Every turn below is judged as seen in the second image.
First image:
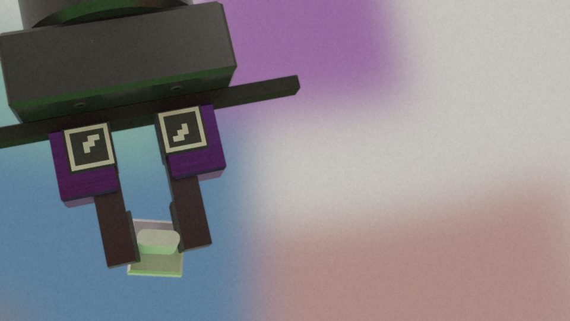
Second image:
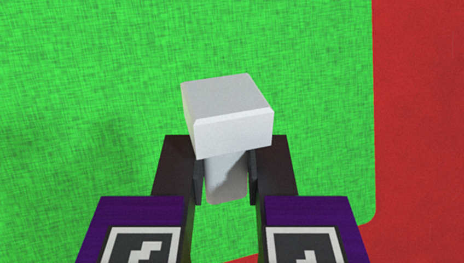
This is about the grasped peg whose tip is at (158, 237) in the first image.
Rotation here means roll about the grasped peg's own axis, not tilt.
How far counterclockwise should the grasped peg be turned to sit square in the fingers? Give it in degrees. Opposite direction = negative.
-16

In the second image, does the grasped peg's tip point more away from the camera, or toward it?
away
